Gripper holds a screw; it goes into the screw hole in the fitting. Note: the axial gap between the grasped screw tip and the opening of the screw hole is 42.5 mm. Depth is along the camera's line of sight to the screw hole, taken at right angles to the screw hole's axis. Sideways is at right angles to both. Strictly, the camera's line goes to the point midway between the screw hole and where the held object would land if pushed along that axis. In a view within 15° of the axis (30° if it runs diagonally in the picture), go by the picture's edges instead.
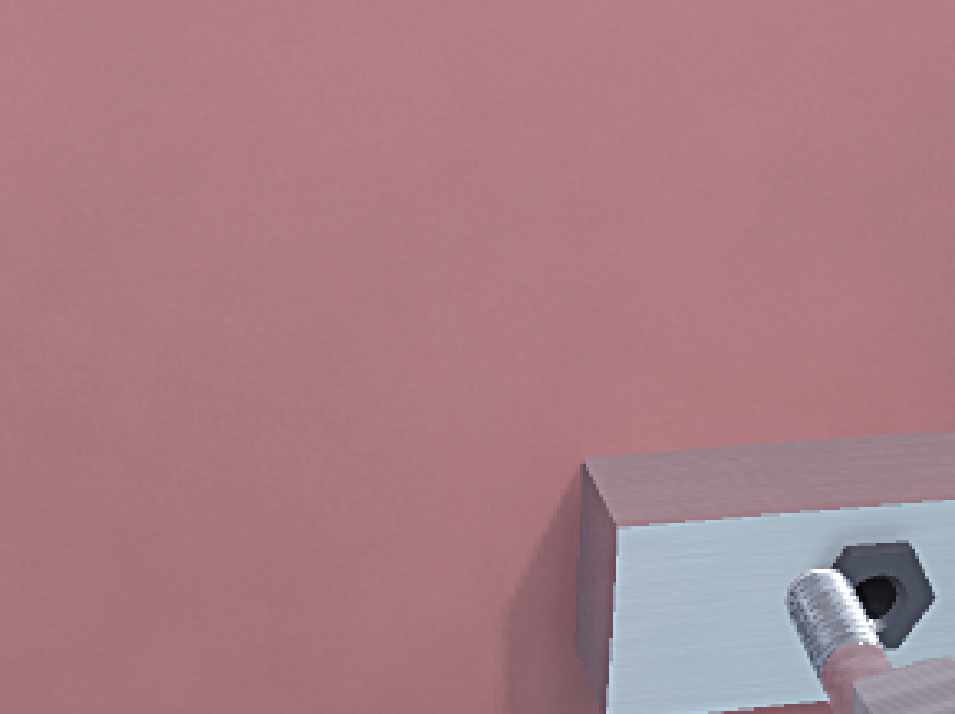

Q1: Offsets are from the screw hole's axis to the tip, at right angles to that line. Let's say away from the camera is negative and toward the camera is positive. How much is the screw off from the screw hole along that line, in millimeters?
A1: +42.7 mm
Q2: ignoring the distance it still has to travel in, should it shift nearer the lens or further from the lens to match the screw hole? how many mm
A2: further from the lens, 42.7 mm
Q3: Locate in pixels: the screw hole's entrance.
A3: x=875, y=603
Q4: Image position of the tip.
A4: x=817, y=595
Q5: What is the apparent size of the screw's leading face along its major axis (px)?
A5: 67 px
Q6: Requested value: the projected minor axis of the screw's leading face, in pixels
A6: 54 px
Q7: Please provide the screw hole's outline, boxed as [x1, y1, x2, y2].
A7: [851, 581, 899, 625]
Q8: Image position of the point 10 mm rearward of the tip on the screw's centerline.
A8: x=852, y=666
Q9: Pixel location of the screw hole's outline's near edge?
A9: x=865, y=586
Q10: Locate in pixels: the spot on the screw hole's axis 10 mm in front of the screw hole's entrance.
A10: x=907, y=654
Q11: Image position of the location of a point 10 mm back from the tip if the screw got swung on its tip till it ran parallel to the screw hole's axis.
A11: x=859, y=665
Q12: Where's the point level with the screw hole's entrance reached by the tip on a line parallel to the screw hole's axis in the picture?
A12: x=671, y=366
